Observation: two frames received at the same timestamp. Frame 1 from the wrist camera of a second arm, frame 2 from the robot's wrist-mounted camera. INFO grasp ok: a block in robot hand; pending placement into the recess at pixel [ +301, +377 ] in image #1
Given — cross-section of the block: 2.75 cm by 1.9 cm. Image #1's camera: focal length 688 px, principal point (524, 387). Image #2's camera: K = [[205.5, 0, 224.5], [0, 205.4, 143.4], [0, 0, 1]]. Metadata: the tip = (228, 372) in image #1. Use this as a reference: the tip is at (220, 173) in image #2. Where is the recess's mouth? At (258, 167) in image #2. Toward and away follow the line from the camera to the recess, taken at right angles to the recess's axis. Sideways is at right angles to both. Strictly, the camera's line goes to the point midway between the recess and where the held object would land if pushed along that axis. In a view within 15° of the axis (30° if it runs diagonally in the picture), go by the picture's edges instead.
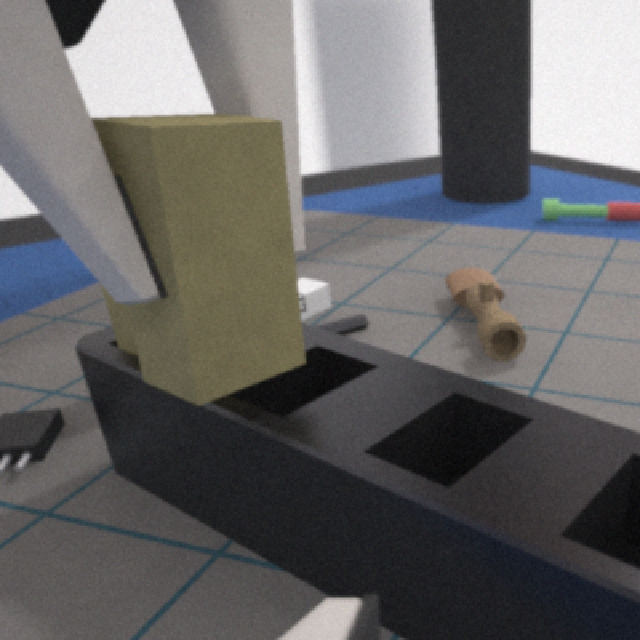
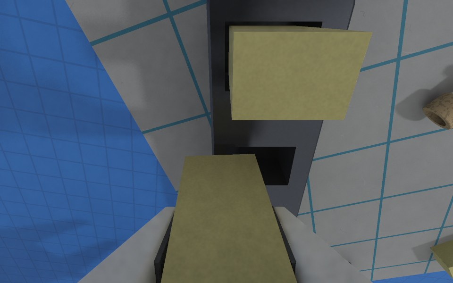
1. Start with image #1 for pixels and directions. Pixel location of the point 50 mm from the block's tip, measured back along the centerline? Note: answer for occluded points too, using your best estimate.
(191, 134)

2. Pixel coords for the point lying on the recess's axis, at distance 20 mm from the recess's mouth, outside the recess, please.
(290, 301)

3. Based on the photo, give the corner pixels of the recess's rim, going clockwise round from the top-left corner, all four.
(218, 390), (317, 345), (379, 366), (282, 417)

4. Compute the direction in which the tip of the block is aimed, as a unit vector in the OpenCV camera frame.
[-0.04, 0.90, 0.43]

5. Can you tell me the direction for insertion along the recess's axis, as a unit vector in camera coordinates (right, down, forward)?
[-0.02, 0.88, 0.47]

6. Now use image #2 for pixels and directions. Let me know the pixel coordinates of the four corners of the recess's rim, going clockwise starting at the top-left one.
(225, 146), (296, 146), (288, 185), (225, 185)

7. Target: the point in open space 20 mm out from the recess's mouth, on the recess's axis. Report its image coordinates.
(265, 199)

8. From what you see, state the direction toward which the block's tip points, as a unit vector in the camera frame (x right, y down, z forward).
[-0.06, -0.51, 0.86]

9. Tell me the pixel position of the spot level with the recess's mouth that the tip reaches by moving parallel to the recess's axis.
(220, 162)

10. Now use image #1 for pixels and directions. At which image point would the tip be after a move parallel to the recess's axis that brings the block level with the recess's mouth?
(234, 403)

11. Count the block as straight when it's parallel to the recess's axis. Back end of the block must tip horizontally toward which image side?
Left

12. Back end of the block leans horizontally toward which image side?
Right

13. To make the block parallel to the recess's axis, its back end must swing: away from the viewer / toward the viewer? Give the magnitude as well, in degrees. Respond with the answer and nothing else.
toward, 2 deg

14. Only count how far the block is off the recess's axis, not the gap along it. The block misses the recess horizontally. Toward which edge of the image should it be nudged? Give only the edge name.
right

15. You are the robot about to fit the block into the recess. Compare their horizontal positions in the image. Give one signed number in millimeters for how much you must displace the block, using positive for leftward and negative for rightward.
-16 mm

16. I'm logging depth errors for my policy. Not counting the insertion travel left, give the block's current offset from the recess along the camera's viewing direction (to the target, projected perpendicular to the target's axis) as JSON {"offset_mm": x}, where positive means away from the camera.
{"offset_mm": -8}

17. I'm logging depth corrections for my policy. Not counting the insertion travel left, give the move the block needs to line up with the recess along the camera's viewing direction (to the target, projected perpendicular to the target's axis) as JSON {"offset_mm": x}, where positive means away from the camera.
{"offset_mm": 8}

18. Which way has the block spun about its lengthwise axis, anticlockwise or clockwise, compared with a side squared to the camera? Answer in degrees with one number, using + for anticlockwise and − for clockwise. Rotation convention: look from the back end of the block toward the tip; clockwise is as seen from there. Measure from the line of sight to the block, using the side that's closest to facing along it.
33

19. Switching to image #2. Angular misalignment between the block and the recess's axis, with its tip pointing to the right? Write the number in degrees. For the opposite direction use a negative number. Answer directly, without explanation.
-3

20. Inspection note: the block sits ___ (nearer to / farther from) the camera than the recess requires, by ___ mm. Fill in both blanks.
Nearer to, 5 mm

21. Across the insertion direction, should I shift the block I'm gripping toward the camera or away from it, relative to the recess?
I should shift it away from the camera.
